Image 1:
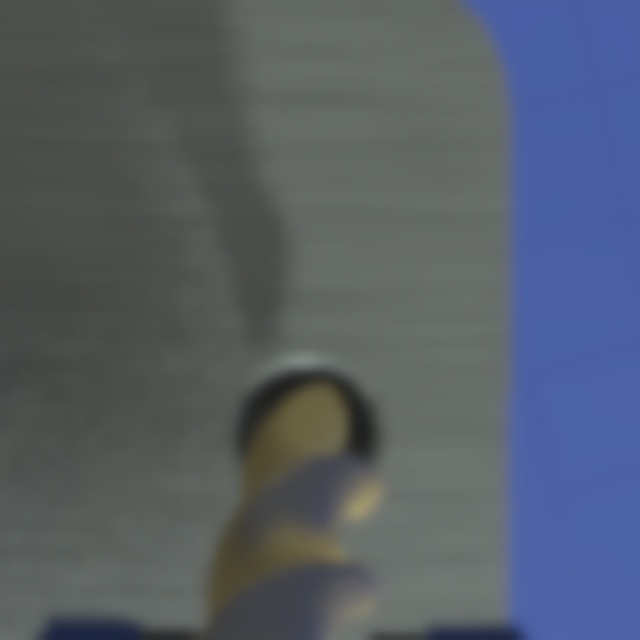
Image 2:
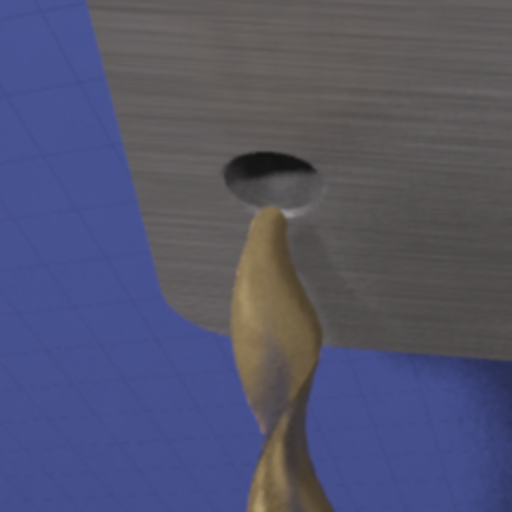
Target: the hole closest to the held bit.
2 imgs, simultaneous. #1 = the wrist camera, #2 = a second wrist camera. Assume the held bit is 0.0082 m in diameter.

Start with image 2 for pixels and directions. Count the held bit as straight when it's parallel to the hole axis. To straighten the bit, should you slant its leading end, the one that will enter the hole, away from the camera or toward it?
toward
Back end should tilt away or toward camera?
away
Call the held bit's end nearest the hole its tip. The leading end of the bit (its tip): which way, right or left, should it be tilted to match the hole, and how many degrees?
Right, 9°
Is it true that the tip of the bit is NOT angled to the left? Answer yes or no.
no
